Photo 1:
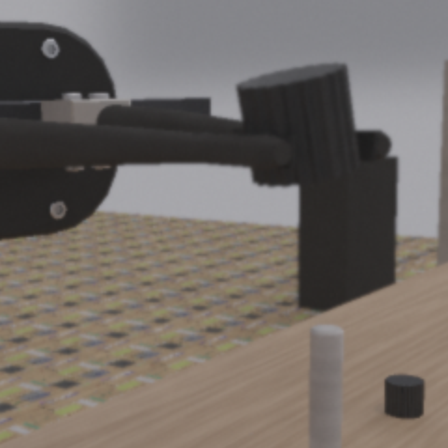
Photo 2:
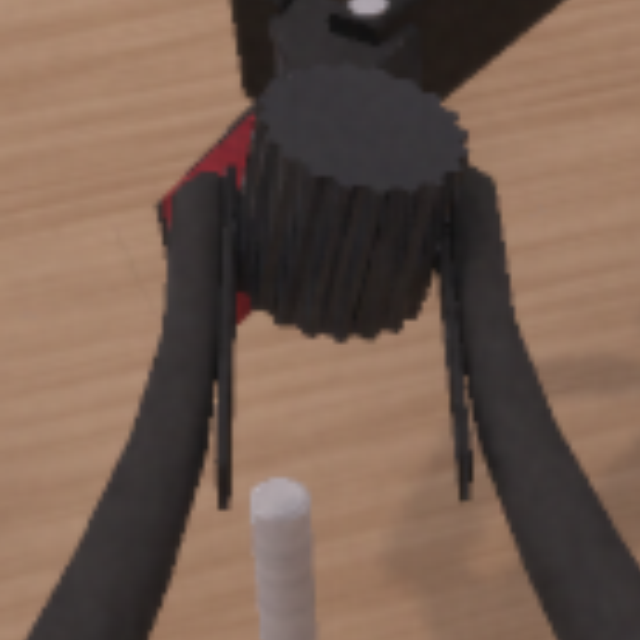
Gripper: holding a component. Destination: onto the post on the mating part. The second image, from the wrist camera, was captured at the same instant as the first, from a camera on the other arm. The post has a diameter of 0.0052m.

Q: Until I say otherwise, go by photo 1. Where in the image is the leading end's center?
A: (305, 171)
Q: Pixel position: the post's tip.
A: (326, 328)
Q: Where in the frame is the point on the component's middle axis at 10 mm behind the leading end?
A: (295, 105)
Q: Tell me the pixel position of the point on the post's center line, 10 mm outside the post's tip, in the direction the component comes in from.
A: (327, 265)
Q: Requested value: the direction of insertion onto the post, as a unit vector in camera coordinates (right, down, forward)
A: [0.03, 0.98, 0.19]
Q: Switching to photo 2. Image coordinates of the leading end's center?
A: (327, 273)
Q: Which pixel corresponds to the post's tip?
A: (279, 495)
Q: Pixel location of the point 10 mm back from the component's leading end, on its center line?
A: (352, 171)
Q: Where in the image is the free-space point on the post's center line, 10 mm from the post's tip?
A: (274, 412)
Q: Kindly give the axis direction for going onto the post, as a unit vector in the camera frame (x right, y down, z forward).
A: [0.04, 0.78, 0.62]
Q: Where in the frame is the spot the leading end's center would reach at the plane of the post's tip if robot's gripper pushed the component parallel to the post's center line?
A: (335, 493)
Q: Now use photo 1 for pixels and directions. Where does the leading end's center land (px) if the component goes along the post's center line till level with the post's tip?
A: (304, 333)
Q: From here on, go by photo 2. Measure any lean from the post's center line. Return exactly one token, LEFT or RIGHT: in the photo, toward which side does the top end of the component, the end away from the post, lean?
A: RIGHT
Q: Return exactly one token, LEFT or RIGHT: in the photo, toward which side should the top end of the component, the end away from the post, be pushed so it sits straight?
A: LEFT
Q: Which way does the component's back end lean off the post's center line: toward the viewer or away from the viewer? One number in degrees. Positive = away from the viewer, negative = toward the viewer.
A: 0
